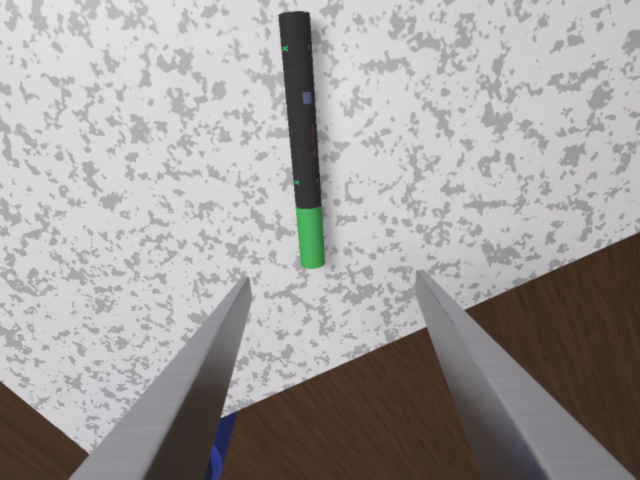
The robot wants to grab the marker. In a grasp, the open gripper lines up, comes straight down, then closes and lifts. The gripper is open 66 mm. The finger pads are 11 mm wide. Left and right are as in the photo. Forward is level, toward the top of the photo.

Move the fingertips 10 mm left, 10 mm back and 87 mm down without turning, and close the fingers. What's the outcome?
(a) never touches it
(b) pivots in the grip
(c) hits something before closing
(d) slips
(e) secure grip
e

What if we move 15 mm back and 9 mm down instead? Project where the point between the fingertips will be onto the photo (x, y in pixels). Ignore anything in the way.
(331, 302)

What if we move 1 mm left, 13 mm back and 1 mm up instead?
(329, 313)

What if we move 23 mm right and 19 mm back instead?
(387, 322)

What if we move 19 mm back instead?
(331, 324)

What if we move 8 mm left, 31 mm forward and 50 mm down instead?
(315, 178)

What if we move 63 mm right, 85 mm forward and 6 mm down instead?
(532, 46)

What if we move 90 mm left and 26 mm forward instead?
(93, 221)
